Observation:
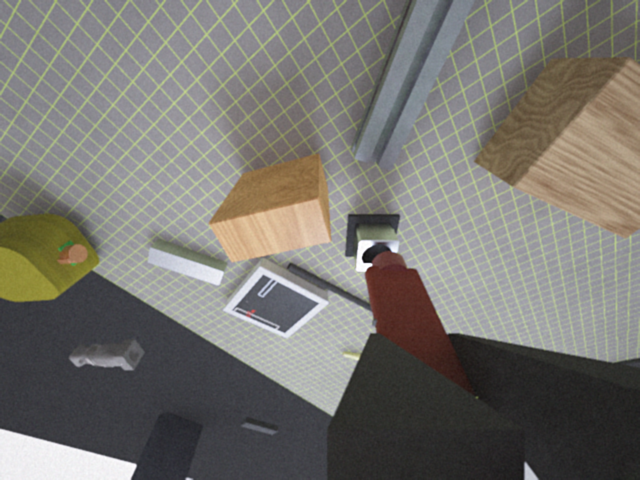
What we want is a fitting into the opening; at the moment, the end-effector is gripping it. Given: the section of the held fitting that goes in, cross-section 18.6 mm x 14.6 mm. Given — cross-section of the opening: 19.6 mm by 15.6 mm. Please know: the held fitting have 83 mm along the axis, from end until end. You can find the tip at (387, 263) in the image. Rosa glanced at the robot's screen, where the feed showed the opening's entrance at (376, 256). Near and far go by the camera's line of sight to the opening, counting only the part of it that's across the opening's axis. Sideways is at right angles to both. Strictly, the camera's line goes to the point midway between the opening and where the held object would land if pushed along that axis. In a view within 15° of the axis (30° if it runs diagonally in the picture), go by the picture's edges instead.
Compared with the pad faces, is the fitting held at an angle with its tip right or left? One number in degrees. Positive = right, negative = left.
0

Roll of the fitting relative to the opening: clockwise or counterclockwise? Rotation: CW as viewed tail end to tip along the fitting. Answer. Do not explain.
Clockwise

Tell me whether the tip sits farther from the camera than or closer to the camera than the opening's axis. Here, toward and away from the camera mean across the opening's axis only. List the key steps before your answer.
Tip at (387, 263), opening at (376, 256)
Gap along the axis ≈ 11.1 mm
Pushed straight in, it lands at (383, 251)
Its miss has a component of 3.4 px closer to the camera
Scale that way ≈ 1.25 px/mm
Offset = 3.4 / 1.25 = 2.7 mm
Answer: Closer
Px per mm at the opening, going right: 1.6
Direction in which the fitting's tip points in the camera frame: [0.01, -0.58, 0.82]
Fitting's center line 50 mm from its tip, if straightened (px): (414, 343)
